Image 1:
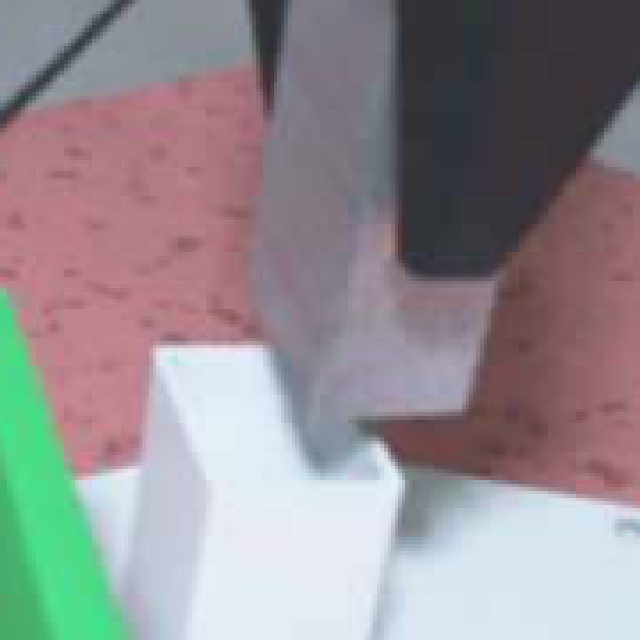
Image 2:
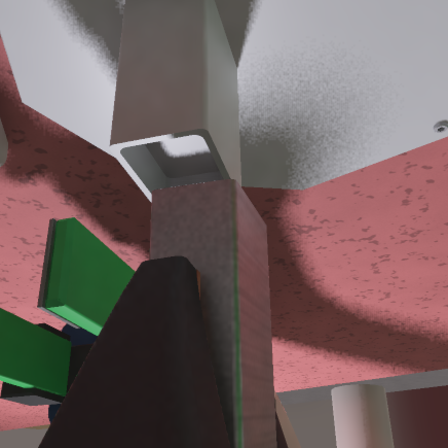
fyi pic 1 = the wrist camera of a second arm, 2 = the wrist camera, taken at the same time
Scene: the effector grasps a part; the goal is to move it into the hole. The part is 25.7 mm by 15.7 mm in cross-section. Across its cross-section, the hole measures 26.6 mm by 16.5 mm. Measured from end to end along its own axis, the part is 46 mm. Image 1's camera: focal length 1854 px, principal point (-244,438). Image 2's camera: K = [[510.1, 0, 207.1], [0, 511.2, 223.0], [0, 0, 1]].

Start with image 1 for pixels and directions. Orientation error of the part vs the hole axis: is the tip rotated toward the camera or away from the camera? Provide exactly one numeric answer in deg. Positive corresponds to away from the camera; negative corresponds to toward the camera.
7

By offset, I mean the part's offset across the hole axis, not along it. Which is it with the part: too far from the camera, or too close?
Too far from the camera, 3 mm.

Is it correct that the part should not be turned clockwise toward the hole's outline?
No
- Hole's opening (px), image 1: (271,414)
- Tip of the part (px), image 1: (350,340)
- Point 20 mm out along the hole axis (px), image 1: (301,240)
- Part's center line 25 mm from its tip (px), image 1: (395,124)
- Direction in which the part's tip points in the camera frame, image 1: [0.03, 0.78, 0.62]
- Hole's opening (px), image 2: (181,178)
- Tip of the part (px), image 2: (214,210)
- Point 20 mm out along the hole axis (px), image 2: (179,269)
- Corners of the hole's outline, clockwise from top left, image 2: (116,148), (201,133), (235,203), (166,213)
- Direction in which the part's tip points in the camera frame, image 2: [0.00, -0.94, 0.34]
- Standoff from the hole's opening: 9 mm
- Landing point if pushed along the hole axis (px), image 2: (213,172)
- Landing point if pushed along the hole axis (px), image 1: (336,412)
